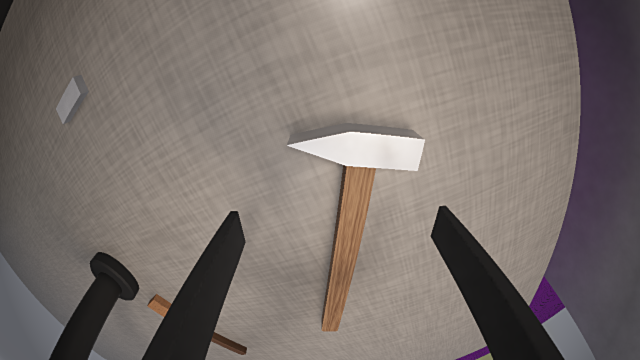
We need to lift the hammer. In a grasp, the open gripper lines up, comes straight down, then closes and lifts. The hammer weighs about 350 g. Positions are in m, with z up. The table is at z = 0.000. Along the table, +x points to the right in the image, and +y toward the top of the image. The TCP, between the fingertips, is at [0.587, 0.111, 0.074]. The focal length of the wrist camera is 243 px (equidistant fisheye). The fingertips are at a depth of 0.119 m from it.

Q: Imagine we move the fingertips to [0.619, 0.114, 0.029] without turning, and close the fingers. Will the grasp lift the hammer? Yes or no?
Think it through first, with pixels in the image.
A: Open fingertips: [307, 180] and [449, 177]
Their height above the table: 0.029 m
Way in: clear.
Between the pads: nothing. They close 0.006 m short of it.
Answer: No
